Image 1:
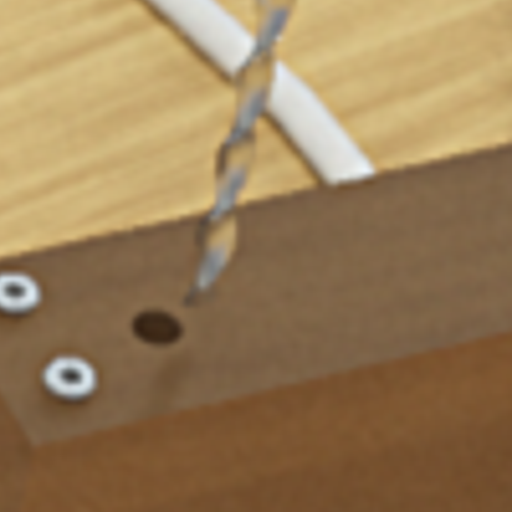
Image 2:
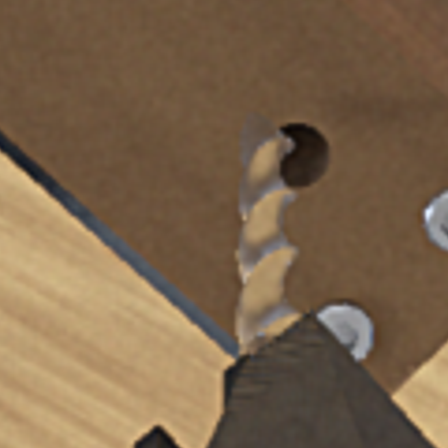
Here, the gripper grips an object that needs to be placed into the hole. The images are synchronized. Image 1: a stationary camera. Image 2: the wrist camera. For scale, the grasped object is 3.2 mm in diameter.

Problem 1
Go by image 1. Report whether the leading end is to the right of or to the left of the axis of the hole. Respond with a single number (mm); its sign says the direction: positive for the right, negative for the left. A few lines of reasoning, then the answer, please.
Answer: Leading end at [198, 300], hole at [157, 327]
Gap along the axis ≈ 2.6 mm
Pushed straight in, it lands at [193, 323]
Its miss has a component of 34.8 px to the right
Scale that way ≈ 12.57 px/mm
Offset = 34.8 / 12.57 = 2.8 mm
Answer: 2.8
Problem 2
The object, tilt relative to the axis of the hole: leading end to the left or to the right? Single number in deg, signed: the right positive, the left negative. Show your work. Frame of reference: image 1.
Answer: Leading end at [198, 300]
30 mm back along its center line: [272, 9]
If it were straight, that would be at [261, 8]
The difference has a component of 10.0 px to the right
At about 13.34 px/mm, that's 10.0 / 13.34 = 0.7 mm
Its back end leans asin(0.7 / 30) = 1° that way, so its leading end points to the left
Answer: -1
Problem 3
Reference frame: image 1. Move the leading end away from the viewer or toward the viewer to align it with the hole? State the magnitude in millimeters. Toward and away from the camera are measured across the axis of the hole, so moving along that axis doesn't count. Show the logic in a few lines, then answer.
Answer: Image 1: leading end at [198, 300], hole at [157, 327]
Image 2: leading end at [266, 133], hole at [296, 155]
Let g be the gap along the axis, d the offset away from image 1's camera, and s the offset to the right in image 1
s ≈ 2.8 mm
In image 1 it looks 2.8 mm out along the axis: 0.74 g + 0.67 d = 2.8
In image 2 it looks -1.7 mm across the axis (right is positive): -0.99 d - 0.12 s = -1.7
Solving: g = 2.5 mm, d = 1.4 mm
Answer: 1.4 mm toward
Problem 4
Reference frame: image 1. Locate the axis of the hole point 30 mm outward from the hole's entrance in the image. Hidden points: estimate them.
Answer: [217, 38]
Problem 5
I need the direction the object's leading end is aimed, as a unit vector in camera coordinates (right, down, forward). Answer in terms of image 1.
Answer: [-0.13, 0.70, 0.70]
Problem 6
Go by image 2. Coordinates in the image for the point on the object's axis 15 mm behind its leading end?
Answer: [268, 228]
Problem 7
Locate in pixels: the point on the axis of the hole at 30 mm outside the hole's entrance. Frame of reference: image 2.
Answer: [316, 391]
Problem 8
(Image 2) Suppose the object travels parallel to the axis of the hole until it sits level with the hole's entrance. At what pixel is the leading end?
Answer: [265, 118]
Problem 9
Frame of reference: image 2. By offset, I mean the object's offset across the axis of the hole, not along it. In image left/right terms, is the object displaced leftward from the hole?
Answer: Yes
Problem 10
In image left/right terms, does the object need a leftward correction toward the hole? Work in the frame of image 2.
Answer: No
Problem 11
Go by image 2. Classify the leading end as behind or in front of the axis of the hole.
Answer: In front
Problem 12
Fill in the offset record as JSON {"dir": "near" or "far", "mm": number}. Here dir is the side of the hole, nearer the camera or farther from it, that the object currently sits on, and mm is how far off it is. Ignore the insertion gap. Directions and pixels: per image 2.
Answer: {"dir": "near", "mm": 2.6}
